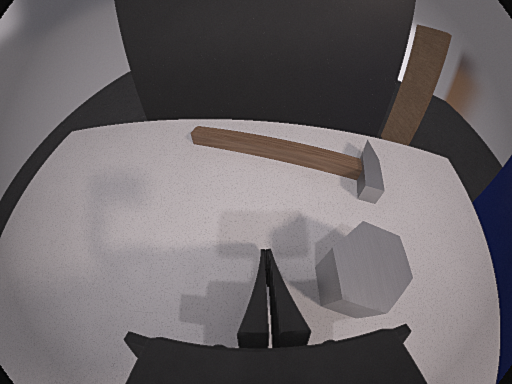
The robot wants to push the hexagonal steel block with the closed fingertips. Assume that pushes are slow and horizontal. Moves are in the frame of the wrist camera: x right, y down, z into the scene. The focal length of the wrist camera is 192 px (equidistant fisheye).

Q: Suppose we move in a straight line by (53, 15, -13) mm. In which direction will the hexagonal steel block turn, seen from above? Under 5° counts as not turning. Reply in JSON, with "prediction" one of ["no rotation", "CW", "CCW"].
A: {"prediction": "no rotation"}
